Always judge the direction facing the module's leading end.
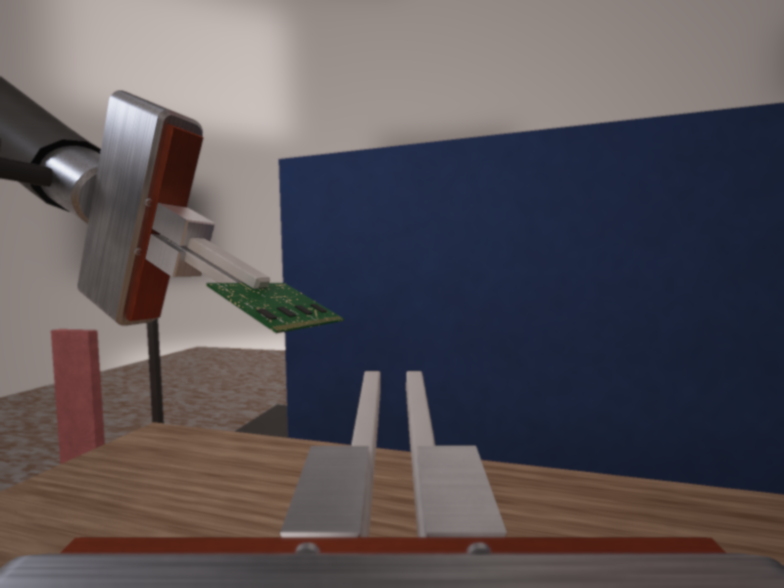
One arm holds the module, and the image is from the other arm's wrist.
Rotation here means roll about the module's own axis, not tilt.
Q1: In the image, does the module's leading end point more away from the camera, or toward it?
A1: toward

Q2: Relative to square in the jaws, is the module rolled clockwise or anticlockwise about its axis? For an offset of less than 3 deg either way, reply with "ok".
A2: ok
